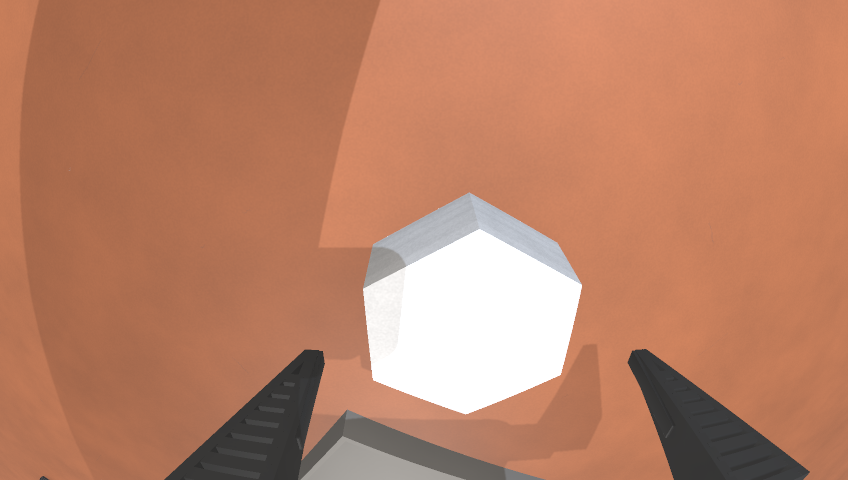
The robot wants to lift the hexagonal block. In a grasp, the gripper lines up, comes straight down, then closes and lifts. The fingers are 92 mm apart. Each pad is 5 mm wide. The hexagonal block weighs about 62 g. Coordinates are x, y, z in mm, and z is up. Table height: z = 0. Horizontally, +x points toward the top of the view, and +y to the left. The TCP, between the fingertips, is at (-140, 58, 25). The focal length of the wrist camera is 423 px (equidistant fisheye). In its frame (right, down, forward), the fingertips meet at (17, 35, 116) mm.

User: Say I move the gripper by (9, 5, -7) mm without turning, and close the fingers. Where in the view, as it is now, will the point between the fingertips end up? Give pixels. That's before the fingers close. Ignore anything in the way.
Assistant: (468, 322)

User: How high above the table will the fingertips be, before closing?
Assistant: 18 mm

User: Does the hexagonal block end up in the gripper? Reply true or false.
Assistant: true
